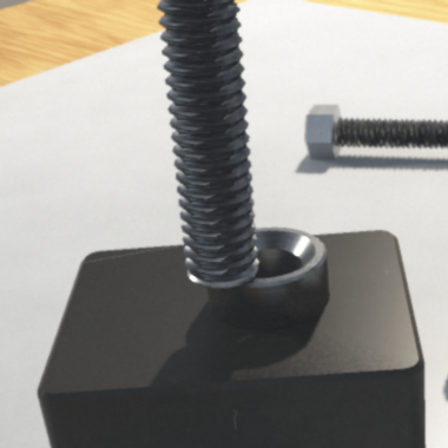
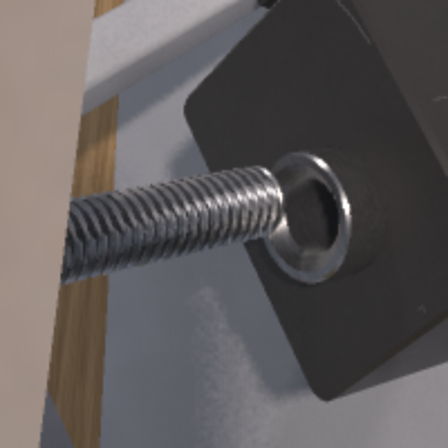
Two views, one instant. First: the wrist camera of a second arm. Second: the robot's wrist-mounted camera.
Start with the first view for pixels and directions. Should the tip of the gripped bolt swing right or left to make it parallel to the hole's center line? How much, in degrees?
2 degrees right

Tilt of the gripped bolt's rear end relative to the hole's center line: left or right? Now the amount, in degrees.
2 degrees right

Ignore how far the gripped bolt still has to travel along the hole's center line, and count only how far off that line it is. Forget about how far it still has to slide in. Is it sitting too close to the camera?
Yes

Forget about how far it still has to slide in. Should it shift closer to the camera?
No

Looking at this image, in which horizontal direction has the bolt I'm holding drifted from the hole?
To the left.

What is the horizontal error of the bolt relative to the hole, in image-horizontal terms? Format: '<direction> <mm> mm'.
left 6 mm
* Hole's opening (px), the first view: [264, 253]
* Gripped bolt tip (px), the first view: [222, 272]
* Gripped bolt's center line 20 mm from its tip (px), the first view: [210, 132]
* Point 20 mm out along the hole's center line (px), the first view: [250, 117]
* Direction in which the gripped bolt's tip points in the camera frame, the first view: [0.05, 0.86, 0.51]
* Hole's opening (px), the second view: [300, 217]
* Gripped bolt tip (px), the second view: [260, 200]
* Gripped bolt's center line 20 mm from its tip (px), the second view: [147, 224]
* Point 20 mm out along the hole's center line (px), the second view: [184, 240]
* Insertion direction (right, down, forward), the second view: [0.72, -0.04, 0.70]
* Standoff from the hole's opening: 0 mm
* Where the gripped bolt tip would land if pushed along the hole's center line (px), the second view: [262, 200]
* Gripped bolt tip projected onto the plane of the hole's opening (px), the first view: [223, 274]
